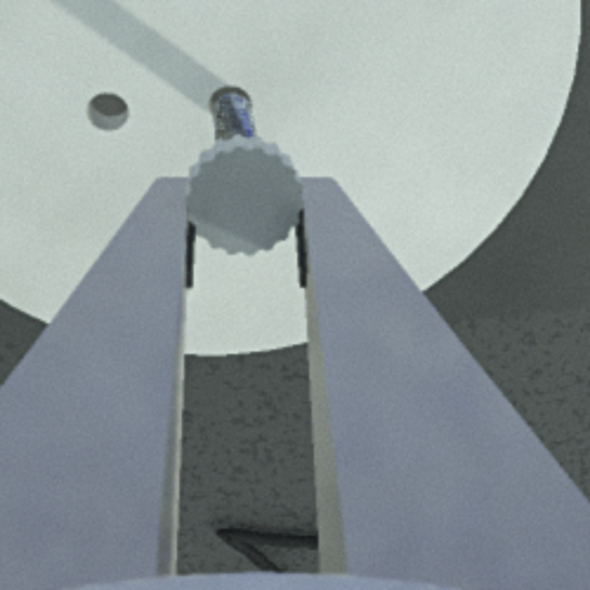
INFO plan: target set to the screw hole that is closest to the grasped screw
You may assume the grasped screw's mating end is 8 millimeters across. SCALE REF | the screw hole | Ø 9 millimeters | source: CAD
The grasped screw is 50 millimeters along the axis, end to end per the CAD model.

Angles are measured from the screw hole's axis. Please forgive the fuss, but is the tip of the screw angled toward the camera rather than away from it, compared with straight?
No
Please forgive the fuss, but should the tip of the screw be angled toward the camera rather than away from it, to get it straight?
Yes
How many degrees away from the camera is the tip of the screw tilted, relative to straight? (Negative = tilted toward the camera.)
10°
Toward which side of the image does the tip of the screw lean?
Left
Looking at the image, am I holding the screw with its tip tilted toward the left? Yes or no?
Yes
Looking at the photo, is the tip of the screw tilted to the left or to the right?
To the left.
